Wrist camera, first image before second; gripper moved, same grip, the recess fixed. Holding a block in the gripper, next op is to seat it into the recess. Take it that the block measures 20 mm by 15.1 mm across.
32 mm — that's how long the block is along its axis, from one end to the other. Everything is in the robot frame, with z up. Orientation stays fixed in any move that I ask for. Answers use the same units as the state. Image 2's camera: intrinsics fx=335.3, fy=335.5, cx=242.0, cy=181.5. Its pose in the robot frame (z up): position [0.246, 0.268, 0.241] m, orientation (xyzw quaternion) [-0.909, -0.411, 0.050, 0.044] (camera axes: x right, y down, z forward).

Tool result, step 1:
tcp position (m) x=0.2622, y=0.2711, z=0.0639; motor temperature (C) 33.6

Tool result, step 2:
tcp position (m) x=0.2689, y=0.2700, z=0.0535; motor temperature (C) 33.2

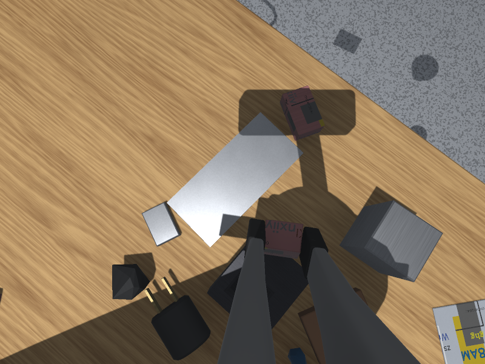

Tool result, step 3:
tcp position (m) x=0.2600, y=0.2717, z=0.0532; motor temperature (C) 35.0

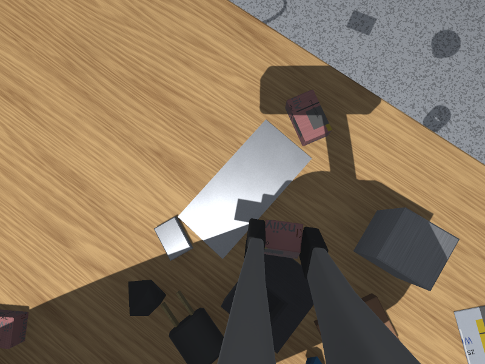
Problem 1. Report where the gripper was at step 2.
x=0.2689, y=0.2700, z=0.0535
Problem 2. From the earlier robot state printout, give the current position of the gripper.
x=0.2600, y=0.2717, z=0.0532
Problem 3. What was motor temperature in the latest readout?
35.0 C
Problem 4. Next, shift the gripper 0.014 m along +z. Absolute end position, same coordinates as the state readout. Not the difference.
x=0.2600, y=0.2717, z=0.0672
